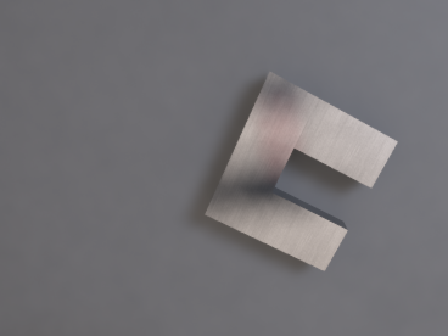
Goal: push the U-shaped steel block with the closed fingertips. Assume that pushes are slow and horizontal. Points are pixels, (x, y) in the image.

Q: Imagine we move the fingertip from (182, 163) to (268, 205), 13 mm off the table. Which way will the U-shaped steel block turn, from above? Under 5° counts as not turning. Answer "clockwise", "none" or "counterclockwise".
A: counterclockwise
